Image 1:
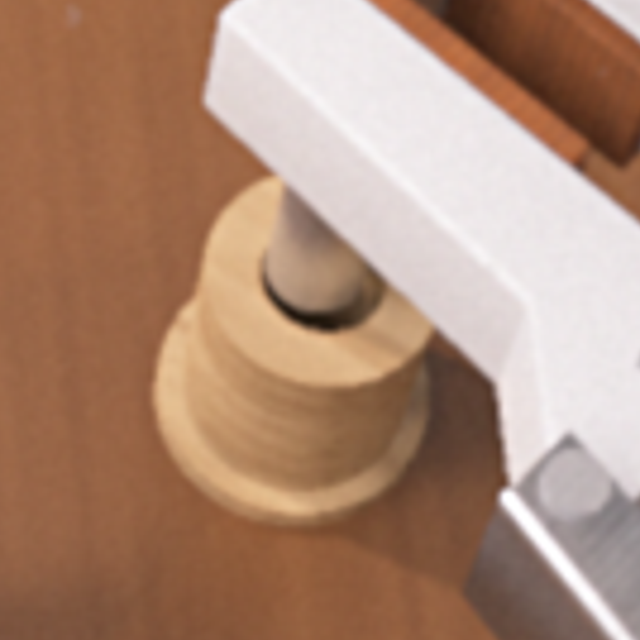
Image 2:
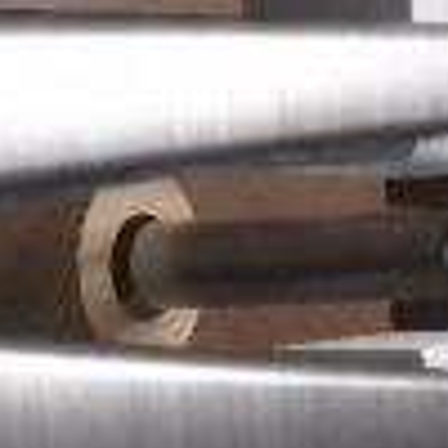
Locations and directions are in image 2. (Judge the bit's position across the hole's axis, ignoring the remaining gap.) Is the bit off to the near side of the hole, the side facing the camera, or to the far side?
far
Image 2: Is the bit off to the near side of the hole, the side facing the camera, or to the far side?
far
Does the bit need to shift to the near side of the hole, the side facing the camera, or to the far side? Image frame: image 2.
near
